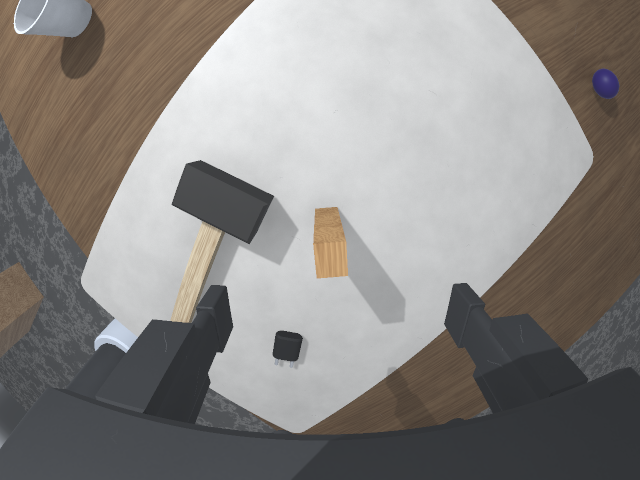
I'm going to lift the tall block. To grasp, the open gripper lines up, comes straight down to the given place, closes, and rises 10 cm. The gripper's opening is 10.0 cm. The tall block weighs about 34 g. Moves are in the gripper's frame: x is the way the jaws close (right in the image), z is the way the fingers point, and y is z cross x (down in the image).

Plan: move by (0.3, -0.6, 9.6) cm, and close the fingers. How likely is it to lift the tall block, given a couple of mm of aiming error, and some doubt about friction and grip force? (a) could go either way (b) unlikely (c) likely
c

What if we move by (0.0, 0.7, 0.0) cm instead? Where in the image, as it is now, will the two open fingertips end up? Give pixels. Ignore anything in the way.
(232, 319) and (445, 317)

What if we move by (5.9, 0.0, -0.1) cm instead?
(363, 309) and (541, 296)

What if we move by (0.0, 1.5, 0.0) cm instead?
(235, 333) and (441, 330)

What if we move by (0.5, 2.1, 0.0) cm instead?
(246, 344) and (447, 339)

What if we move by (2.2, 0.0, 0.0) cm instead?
(278, 309) and (487, 301)

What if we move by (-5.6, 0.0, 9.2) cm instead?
(194, 239) and (324, 239)

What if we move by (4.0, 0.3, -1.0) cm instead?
(318, 329) and (522, 315)

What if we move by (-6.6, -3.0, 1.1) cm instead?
(112, 237) and (304, 237)
